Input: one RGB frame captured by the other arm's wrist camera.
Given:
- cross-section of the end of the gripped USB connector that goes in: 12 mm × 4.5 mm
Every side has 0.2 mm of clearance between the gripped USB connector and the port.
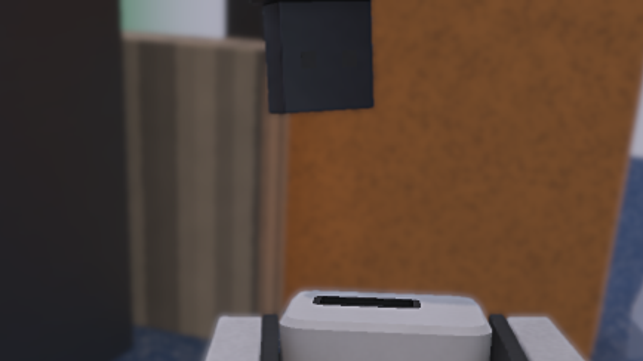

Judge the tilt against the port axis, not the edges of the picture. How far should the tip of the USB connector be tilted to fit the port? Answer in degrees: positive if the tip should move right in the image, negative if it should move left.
-4°

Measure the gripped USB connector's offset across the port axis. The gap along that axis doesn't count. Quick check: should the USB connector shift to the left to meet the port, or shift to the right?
It should shift to the right.

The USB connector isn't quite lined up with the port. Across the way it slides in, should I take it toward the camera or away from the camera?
away

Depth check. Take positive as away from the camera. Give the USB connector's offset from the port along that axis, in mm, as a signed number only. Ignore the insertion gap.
-11

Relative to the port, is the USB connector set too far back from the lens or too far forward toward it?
Too far forward toward the lens, 11 mm.
